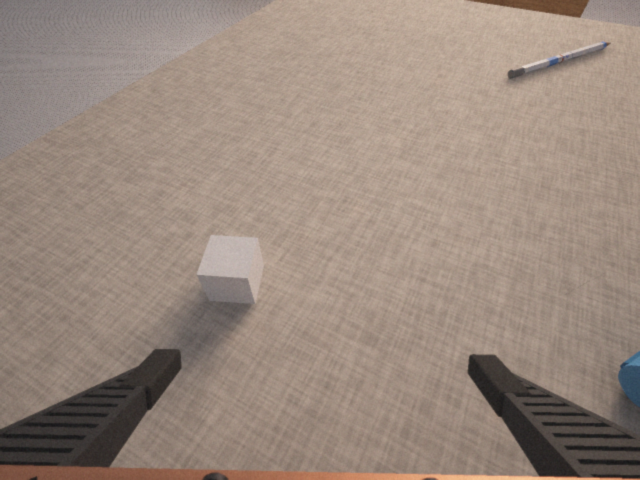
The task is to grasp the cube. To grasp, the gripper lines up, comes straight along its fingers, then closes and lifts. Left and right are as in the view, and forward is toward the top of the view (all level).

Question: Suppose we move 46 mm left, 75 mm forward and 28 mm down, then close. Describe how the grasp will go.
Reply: It's held firmly, and lifts cleanly.

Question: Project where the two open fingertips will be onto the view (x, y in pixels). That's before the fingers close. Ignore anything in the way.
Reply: (145, 235) and (321, 237)

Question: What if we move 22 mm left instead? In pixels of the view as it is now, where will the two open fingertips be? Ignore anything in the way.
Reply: (113, 359) and (398, 364)

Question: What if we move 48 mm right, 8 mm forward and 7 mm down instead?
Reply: (331, 342) and (594, 347)

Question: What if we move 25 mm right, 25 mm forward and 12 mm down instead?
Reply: (271, 307) and (504, 310)

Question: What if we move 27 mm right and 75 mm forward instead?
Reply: (282, 195) and (484, 198)
